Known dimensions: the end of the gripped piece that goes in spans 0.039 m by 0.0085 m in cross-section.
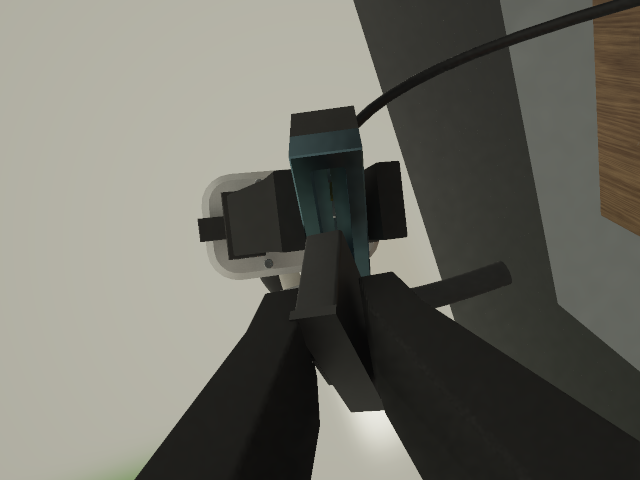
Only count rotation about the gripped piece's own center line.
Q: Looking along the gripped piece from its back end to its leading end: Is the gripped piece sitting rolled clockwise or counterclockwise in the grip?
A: Counterclockwise
